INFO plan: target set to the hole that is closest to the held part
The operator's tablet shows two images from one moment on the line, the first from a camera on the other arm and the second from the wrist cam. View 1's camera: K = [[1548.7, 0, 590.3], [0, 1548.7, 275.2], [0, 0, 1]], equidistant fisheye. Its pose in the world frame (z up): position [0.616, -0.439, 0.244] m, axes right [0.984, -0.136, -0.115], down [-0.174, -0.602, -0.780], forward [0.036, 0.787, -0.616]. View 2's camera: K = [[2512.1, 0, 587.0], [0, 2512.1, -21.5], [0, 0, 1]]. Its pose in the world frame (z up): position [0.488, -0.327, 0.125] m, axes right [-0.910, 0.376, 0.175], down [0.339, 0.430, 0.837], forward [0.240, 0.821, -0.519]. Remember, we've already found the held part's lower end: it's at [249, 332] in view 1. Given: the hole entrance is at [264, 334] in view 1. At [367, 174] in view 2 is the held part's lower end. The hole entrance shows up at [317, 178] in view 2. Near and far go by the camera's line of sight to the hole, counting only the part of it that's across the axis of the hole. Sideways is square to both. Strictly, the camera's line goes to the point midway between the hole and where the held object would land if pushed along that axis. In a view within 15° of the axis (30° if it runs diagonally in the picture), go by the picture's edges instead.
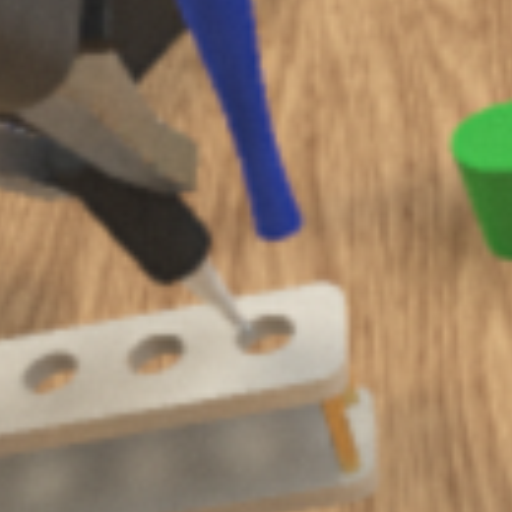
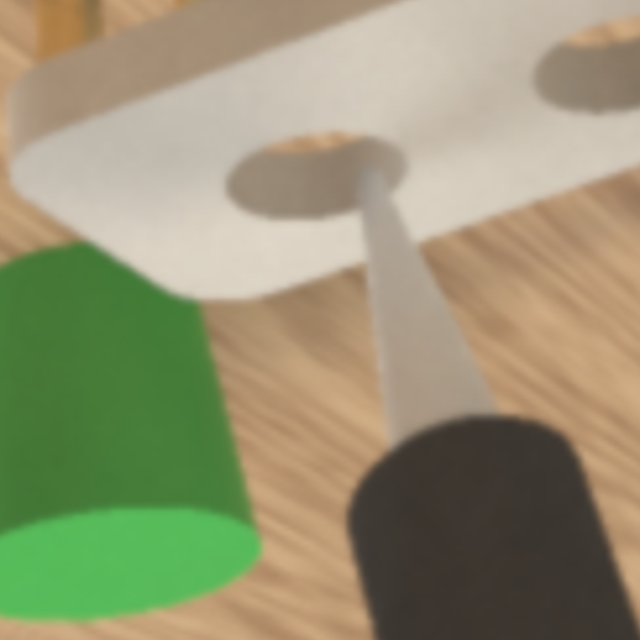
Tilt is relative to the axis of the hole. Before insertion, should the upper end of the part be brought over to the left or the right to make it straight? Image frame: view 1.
right
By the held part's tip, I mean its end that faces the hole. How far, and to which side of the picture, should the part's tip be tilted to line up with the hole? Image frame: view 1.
15.9° to the left
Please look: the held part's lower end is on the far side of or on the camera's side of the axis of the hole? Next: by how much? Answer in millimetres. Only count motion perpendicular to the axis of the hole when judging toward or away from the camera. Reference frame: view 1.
far side, 2 mm
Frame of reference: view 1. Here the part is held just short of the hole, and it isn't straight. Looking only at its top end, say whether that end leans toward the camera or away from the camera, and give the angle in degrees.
Toward the camera, 12.5°
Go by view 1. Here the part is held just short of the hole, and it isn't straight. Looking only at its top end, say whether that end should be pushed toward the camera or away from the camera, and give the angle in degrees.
Away from the camera, 12.5°
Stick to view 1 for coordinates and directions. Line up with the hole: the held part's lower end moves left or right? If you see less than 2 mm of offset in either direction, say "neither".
right
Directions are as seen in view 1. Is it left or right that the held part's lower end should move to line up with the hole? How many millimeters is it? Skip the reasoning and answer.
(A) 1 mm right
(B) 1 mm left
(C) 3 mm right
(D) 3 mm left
C
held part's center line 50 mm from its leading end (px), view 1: [134, 202]
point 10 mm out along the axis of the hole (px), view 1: [253, 299]
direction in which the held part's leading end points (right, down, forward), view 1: [0.29, 0.53, 0.79]
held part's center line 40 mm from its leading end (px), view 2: [494, 594]
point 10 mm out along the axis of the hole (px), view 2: [333, 299]
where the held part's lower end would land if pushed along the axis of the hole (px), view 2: [366, 168]
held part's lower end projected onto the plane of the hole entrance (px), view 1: [249, 333]
